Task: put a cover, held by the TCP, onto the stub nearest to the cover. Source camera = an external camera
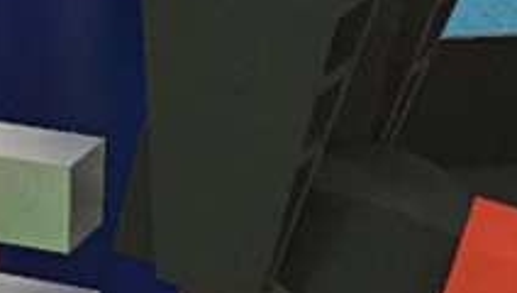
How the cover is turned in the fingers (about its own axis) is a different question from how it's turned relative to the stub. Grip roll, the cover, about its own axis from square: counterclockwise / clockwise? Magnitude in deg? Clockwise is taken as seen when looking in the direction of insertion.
Clockwise, 4°
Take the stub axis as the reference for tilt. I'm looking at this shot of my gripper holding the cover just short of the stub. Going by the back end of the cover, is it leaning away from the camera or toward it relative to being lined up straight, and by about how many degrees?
Away from the camera, 11°
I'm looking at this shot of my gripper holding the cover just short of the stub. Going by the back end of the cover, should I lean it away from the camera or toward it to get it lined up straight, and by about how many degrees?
Toward the camera, 11°
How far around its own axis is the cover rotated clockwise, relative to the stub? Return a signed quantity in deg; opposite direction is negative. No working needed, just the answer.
2
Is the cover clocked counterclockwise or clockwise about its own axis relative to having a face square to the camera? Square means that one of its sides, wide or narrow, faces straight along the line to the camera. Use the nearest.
Counterclockwise
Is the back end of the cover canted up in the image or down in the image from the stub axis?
Down
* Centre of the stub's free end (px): (86, 195)
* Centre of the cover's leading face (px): (145, 163)
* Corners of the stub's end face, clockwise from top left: (70, 166), (104, 138), (102, 222), (68, 253)
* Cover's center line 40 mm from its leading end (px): (470, 263)
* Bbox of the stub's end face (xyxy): [68, 138, 104, 253]
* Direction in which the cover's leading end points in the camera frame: [-0.93, -0.32, 0.18]
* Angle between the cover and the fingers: 92°
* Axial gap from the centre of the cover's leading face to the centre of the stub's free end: 6.3 mm
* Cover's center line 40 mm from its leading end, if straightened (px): (477, 214)
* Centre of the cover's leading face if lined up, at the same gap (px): (135, 203)
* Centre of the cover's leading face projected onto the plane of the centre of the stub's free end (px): (96, 155)
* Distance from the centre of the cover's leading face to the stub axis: 5.0 mm
